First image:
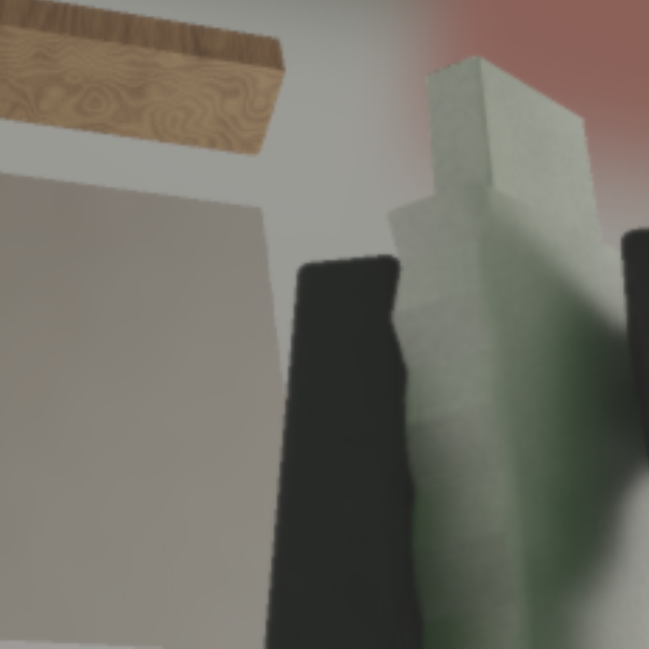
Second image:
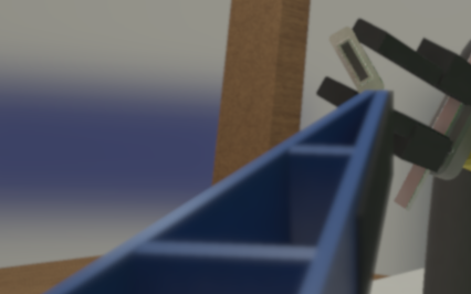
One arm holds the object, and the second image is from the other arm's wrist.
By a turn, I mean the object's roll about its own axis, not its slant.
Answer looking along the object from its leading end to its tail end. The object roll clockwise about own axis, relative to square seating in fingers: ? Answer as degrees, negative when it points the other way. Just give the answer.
31.0
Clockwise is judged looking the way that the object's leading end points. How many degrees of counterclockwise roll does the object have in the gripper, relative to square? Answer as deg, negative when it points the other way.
31.0
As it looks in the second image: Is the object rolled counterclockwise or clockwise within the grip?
clockwise
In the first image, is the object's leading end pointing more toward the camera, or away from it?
away
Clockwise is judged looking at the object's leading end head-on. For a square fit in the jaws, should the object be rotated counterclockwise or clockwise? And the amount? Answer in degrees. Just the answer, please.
31.0 deg counterclockwise
